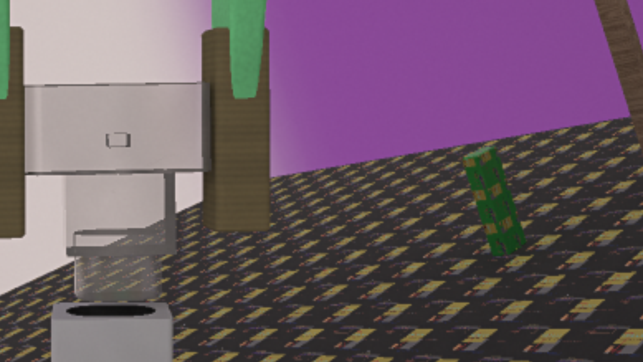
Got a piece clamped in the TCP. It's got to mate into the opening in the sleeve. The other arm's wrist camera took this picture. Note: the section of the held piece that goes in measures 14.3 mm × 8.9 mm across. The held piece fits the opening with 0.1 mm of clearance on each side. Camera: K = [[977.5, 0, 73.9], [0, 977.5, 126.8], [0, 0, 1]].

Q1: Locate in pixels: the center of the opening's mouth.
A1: [110, 310]

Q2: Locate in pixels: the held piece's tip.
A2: [118, 296]

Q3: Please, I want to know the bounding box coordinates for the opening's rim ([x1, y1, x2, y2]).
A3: [66, 304, 155, 316]

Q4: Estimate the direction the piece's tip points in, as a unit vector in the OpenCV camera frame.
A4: [0.02, 1.00, 0.01]

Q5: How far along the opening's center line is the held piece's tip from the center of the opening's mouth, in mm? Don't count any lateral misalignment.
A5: 2.1 mm

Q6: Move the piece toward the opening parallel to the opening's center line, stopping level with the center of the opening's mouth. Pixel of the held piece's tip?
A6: [118, 308]

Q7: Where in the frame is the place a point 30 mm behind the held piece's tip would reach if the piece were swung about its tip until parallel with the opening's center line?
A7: [116, 111]

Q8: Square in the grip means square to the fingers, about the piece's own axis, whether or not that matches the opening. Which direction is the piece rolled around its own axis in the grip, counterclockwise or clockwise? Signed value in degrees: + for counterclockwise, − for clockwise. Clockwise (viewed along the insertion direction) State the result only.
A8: -5

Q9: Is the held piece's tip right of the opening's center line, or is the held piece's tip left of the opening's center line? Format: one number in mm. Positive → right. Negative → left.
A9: 1.3

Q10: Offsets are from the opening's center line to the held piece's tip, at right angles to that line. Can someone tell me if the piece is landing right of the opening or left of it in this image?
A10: It's landing right of it.
